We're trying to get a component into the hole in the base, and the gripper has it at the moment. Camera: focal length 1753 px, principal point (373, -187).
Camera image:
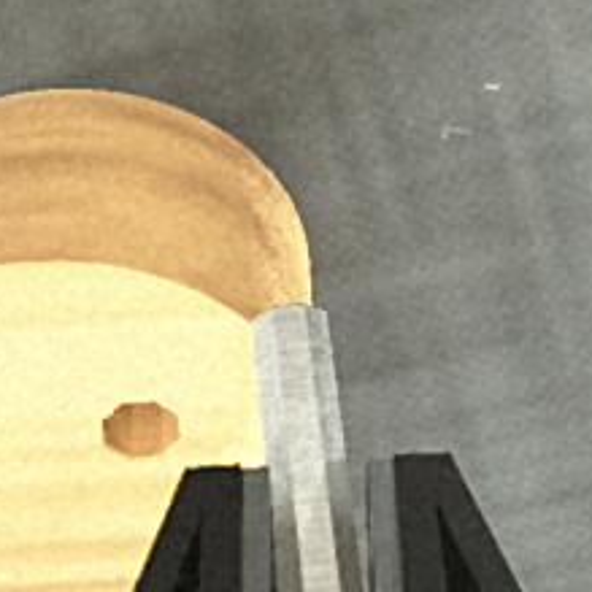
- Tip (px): (288, 319)
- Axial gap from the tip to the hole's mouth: 1.3 mm
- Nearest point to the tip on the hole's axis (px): (140, 443)
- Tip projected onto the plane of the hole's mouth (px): (288, 309)
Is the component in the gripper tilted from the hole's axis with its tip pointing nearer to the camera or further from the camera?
Nearer
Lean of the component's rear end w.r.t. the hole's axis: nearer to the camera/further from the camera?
Further
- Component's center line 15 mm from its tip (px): (308, 490)
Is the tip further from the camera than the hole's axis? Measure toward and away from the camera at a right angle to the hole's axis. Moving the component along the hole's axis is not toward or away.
No
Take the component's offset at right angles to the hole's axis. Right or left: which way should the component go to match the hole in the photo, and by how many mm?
Left, 13.0 mm
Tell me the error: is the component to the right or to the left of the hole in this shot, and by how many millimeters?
To the right, 13.0 millimeters
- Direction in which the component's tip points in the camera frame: [-0.14, -0.75, 0.65]
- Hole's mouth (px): (141, 431)
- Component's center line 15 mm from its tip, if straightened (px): (294, 453)
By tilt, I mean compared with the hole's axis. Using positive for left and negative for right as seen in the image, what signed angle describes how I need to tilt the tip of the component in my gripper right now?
-5°
